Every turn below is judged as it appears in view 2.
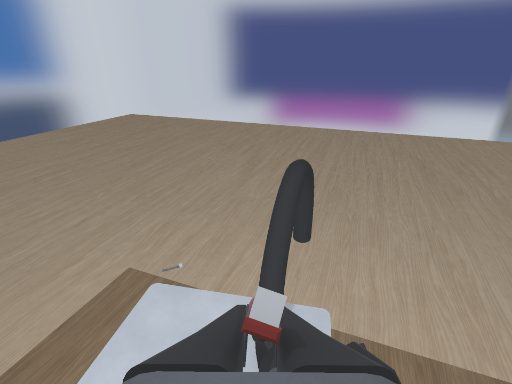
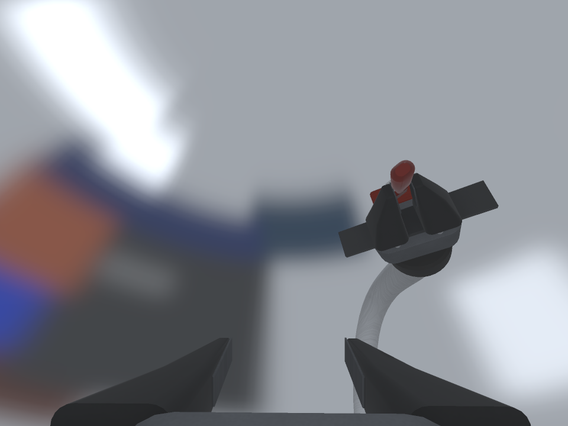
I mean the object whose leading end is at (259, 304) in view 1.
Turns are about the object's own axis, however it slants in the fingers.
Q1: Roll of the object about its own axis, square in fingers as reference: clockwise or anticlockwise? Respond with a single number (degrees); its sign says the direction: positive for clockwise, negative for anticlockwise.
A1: -18.1
